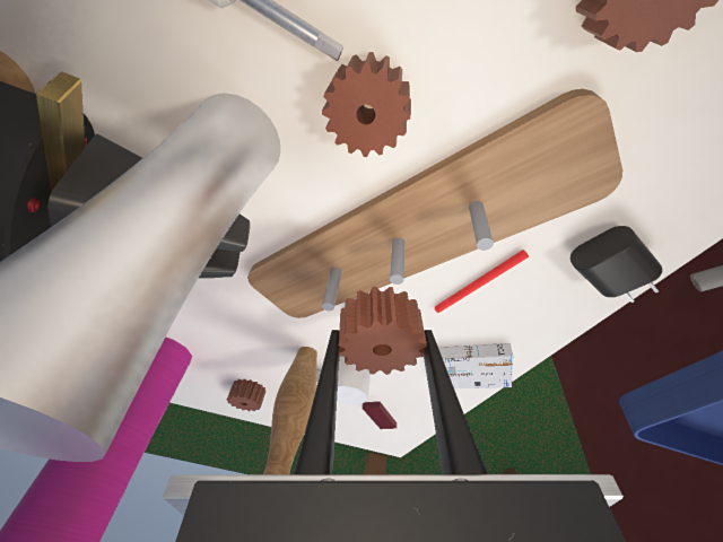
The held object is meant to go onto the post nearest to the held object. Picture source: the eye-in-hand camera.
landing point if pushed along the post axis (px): x=384, y=273
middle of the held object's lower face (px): x=380, y=315
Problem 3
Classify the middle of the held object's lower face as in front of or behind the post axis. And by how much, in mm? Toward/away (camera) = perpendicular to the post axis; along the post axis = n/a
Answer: 3.9 mm in front
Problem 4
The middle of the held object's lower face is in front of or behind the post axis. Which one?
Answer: in front
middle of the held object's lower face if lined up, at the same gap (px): x=394, y=321
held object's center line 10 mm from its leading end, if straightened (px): x=378, y=333
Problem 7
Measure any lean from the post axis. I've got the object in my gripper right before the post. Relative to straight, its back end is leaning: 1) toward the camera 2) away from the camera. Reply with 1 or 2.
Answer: 1
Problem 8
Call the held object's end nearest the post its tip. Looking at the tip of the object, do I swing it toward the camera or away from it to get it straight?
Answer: Toward
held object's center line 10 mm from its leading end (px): x=381, y=332
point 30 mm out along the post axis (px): x=394, y=326
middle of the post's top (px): x=396, y=279
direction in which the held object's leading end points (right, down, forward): [0.00, -0.65, 0.76]
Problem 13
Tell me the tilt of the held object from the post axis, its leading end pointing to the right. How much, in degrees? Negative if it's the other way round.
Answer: -6
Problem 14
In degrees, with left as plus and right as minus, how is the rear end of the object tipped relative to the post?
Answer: -6°
